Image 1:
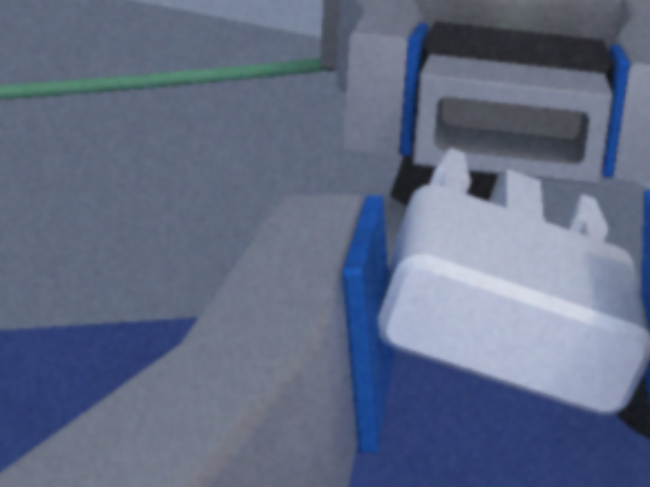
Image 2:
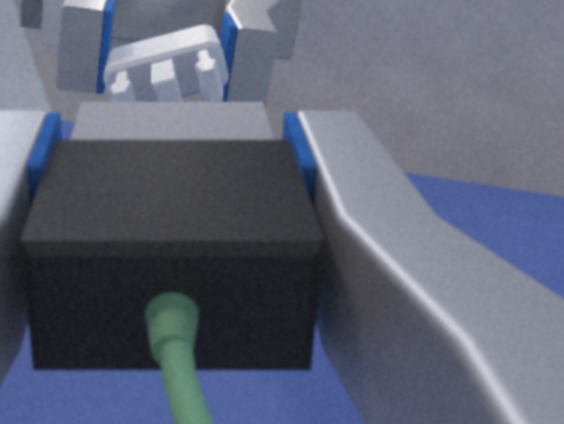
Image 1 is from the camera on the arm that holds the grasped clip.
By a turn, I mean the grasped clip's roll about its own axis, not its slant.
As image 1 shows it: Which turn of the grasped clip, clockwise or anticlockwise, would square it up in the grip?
anticlockwise
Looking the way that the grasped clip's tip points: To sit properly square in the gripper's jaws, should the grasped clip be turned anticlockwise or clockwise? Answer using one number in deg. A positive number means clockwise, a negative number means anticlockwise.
-22
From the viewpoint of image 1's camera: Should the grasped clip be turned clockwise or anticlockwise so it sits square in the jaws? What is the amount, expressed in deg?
22° anticlockwise
